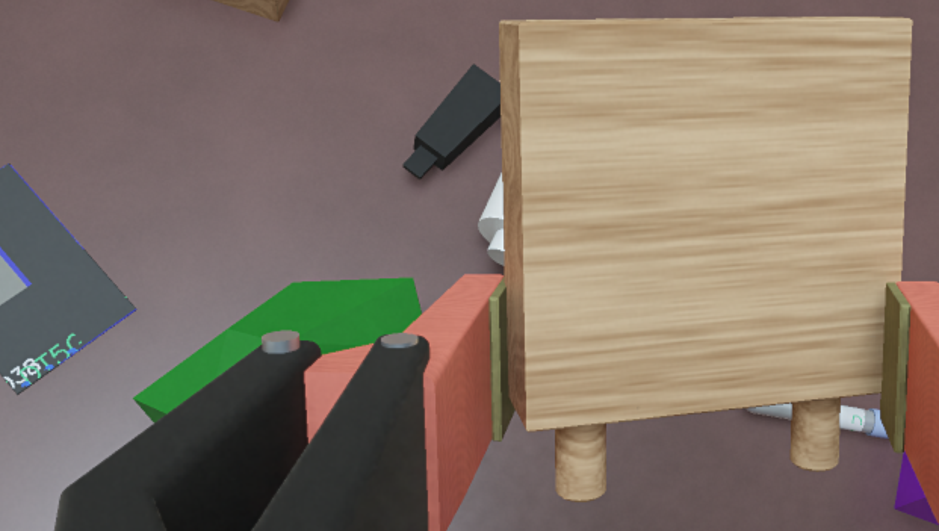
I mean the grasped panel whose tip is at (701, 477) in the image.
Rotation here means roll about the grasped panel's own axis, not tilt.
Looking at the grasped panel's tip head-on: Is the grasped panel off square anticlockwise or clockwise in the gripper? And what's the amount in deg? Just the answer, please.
20 deg clockwise
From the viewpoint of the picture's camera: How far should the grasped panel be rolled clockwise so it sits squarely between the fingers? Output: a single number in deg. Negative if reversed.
20
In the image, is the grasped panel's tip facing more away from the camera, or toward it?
away
